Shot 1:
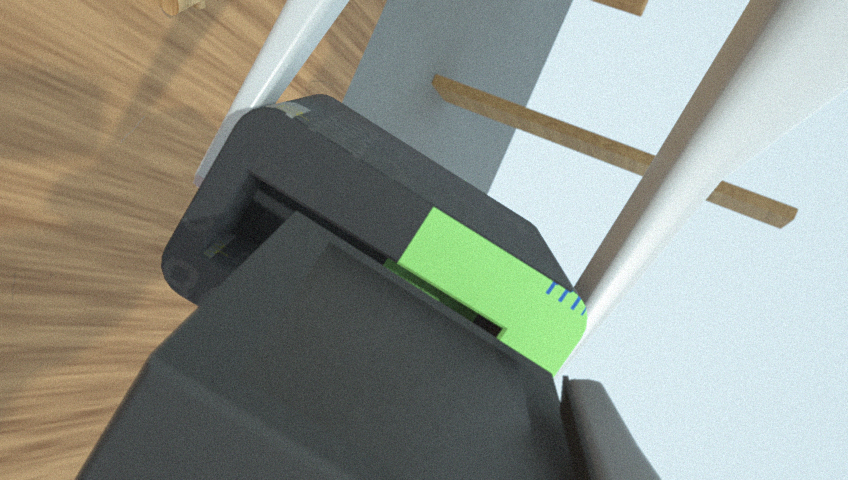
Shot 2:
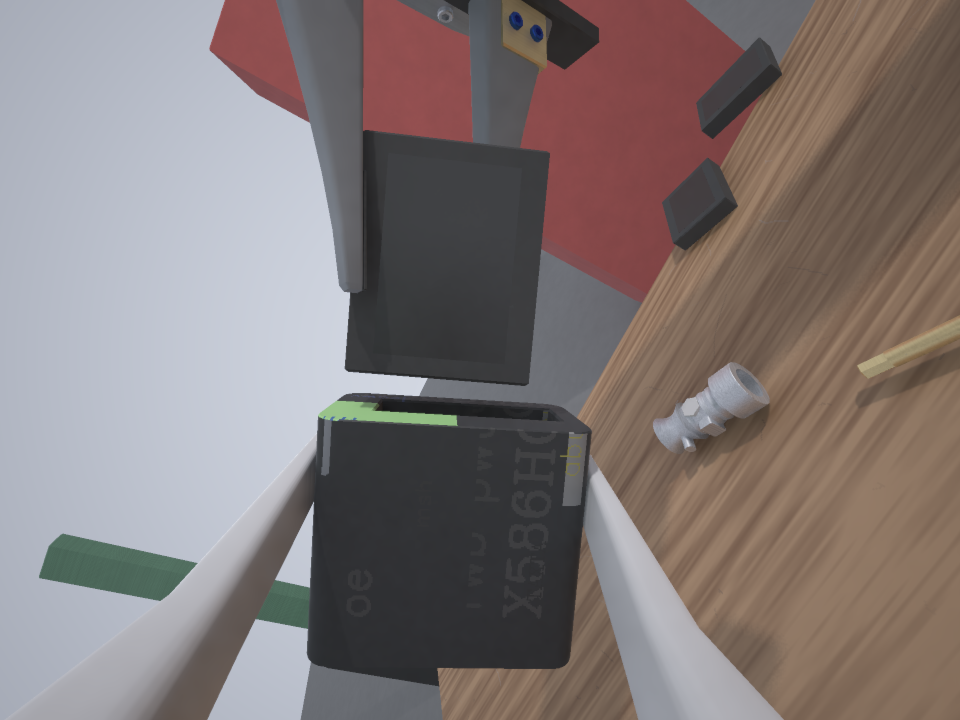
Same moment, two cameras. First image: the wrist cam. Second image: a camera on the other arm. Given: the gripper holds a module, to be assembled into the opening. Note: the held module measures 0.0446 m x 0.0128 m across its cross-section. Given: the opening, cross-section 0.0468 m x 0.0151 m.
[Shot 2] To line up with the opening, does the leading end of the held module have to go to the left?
no
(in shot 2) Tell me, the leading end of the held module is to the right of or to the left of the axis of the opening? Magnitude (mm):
left, 8.4 mm
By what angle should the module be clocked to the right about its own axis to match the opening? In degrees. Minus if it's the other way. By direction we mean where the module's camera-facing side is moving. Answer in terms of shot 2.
1
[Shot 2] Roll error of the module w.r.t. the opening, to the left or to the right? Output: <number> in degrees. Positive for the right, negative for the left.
-1
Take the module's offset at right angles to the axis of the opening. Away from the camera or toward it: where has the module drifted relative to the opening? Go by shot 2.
Toward it
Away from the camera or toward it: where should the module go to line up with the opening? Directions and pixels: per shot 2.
Away from it
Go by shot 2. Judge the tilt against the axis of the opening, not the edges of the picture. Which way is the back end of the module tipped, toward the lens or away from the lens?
Away from the lens
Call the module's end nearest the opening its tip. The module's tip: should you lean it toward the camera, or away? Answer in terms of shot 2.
away
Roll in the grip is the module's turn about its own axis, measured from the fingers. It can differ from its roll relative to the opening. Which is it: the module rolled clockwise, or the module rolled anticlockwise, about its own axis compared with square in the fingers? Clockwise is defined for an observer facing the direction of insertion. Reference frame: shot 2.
clockwise
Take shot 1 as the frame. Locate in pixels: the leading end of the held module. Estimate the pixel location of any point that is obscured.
(403, 326)
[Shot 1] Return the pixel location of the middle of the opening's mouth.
(353, 292)
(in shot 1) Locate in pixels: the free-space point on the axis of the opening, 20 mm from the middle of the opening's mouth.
(338, 333)
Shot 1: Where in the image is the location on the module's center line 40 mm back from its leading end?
(375, 460)
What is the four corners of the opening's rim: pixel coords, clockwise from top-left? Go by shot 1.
(248, 173), (503, 329), (452, 403), (201, 254)
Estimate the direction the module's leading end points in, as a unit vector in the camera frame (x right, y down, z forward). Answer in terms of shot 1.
[0.05, -0.23, 0.97]
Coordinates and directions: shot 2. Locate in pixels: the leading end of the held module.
(438, 376)
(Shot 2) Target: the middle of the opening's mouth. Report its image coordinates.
(468, 409)
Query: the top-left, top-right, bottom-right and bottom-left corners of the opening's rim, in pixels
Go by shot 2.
(383, 398), (548, 408), (562, 421), (373, 410)
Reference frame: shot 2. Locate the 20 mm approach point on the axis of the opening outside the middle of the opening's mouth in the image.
(473, 334)
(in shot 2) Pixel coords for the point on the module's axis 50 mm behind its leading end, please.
(455, 179)
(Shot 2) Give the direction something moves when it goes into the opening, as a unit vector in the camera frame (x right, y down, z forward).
[-0.07, 0.99, 0.08]
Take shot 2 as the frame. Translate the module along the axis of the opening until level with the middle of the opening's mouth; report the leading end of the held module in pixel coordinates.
(436, 409)
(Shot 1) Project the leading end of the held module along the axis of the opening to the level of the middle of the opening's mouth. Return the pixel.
(405, 309)
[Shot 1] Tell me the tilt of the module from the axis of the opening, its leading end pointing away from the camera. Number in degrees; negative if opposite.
-1
